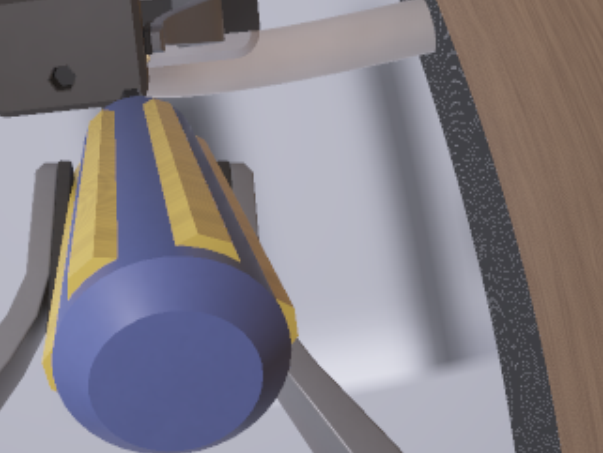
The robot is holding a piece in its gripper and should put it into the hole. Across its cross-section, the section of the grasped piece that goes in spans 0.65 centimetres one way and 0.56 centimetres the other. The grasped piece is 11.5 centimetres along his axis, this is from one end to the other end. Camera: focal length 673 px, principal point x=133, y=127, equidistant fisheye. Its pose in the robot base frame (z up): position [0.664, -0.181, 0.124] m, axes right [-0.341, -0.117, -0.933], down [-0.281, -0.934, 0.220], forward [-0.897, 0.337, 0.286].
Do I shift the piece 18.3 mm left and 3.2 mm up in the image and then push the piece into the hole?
Not yet. Swing the piece's tail end 4° left, pivoting on its tip. Then make that move, and slide it straight in.

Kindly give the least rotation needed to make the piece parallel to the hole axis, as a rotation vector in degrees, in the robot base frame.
[-2, -4, 1]

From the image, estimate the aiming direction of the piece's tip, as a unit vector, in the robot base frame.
[-0.80, 0.54, 0.26]

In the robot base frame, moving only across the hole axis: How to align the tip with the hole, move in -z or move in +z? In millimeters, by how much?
+z, 16.4 mm

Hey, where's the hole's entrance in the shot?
x=62, y=78

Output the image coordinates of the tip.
x=131, y=100

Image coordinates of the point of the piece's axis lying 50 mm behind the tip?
x=140, y=157

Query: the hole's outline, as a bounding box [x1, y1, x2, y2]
[50, 66, 74, 90]

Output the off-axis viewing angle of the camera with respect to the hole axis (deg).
13°

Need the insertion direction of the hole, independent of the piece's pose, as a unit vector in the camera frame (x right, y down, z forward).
[0.04, -0.23, 0.97]

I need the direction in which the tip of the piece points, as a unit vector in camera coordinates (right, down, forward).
[-0.03, -0.23, 0.97]

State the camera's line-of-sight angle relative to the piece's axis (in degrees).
11°

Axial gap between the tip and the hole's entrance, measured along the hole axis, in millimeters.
Unclear from nearly end-on: roughly 6 to 24 mm. A look from the side would settle it.

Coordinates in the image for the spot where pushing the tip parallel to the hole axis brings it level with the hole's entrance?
x=133, y=91

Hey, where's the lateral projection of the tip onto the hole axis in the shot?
x=55, y=86

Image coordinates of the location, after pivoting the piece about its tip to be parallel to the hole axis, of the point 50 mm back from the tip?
x=117, y=158
